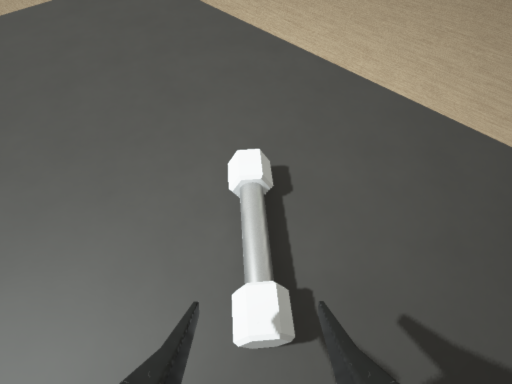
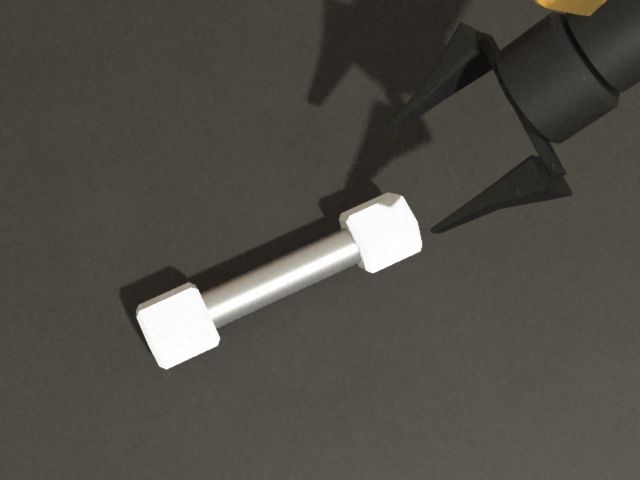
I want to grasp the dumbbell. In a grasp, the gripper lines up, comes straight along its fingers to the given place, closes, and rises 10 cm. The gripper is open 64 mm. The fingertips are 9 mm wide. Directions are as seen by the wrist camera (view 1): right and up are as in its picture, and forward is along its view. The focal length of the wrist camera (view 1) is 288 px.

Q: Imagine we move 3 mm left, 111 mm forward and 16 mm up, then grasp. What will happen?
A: It's held firmly, and lifts cleanly.

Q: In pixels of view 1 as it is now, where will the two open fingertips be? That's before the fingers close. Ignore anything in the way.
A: (219, 242) and (289, 242)

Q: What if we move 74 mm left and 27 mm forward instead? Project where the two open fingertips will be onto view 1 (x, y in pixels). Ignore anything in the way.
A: (91, 290) and (192, 290)

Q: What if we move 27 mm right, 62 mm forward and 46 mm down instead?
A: (250, 336) and (335, 336)

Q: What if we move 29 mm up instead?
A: (199, 253) and (318, 252)

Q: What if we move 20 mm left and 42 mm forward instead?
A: (181, 283) and (275, 283)

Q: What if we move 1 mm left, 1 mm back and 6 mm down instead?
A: (197, 319) and (316, 319)

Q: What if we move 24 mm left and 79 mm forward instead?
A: (189, 268) and (267, 268)

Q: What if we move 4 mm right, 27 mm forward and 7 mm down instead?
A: (213, 301) and (314, 301)
